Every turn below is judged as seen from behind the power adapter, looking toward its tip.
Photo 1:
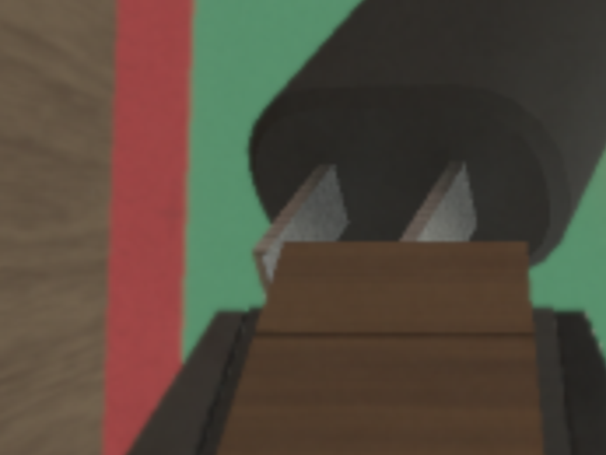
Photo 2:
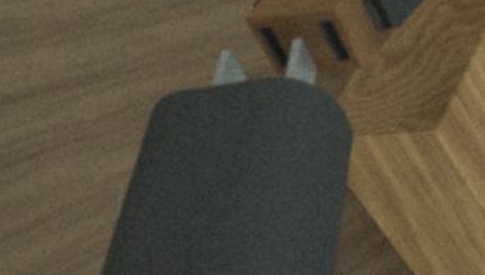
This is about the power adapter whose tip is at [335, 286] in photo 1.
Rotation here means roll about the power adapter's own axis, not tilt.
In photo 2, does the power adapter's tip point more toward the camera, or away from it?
Away
